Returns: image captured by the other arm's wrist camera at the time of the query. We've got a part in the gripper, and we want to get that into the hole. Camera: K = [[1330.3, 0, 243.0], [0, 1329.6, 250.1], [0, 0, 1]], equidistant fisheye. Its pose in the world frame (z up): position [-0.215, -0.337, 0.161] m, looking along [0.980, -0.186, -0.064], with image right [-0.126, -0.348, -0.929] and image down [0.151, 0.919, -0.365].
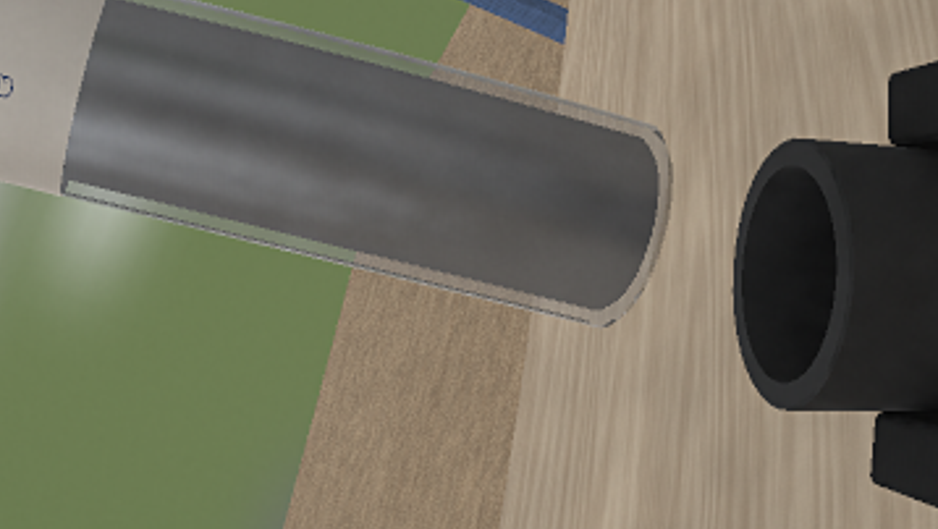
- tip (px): (631, 227)
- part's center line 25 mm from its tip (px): (403, 167)
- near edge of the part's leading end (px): (666, 228)
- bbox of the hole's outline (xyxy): [741, 165, 836, 383]
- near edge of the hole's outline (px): (836, 278)
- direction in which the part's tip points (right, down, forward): [0.97, 0.24, 0.07]
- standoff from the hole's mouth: 21.1 mm
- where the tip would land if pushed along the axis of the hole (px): (810, 237)
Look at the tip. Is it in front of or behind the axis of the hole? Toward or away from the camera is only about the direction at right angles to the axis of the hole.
in front
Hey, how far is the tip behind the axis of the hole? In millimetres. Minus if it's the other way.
-5.7
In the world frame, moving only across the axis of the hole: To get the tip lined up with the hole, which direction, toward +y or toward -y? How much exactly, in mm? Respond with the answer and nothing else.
2.8 mm +y
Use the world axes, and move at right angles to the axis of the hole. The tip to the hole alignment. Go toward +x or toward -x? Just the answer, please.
+x
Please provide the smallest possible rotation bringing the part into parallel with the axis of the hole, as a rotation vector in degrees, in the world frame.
[-11, 3, 0]
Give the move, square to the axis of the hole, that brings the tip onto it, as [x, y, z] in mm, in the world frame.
[6.3, 2.8, -1.4]
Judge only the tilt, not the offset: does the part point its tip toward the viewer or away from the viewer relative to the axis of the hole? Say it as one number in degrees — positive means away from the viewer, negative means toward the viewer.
1
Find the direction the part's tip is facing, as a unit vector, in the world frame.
[-0.01, -0.13, -0.99]
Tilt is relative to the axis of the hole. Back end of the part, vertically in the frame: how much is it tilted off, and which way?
11°, up
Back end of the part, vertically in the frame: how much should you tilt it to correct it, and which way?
11°, down
